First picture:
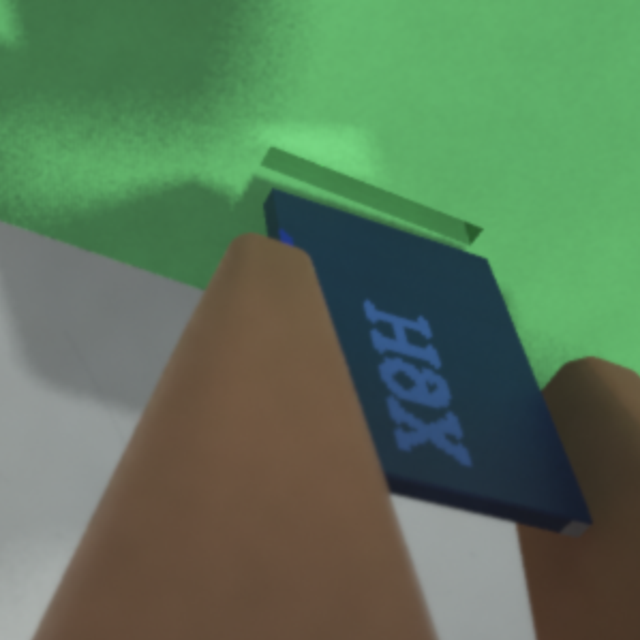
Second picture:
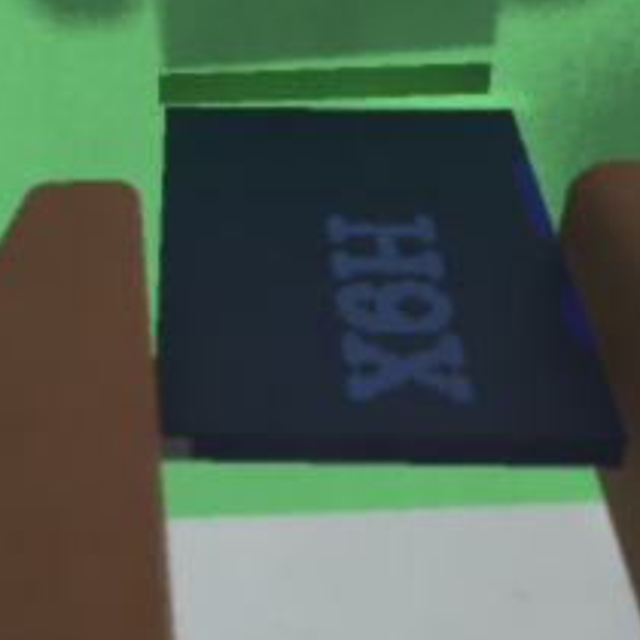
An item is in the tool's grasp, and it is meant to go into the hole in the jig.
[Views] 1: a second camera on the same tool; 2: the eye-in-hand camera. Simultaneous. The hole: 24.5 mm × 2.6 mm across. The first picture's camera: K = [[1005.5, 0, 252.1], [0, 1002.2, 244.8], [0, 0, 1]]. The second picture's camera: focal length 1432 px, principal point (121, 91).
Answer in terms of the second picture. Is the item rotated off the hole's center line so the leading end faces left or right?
right

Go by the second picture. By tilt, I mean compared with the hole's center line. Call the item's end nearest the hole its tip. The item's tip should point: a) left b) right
a

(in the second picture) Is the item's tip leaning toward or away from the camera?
It's leaning toward the camera.

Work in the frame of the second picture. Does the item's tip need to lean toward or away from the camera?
It needs to lean away from the camera.
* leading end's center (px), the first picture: (378, 231)
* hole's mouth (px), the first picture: (374, 197)
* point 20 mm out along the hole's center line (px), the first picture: (391, 338)
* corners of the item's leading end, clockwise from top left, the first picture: (272, 186), (486, 257), (475, 271), (262, 203)
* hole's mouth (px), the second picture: (324, 84)
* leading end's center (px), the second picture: (336, 118)
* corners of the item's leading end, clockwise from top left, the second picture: (165, 105), (511, 106), (507, 131), (165, 130)
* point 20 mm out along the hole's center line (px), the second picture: (374, 234)
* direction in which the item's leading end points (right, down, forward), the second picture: [0.05, -0.52, 0.85]
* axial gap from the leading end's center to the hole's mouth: 0.005 m
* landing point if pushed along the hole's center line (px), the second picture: (324, 83)
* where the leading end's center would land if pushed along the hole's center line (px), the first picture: (374, 197)

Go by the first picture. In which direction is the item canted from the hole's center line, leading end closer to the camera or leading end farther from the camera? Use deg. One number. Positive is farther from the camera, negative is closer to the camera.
0.4
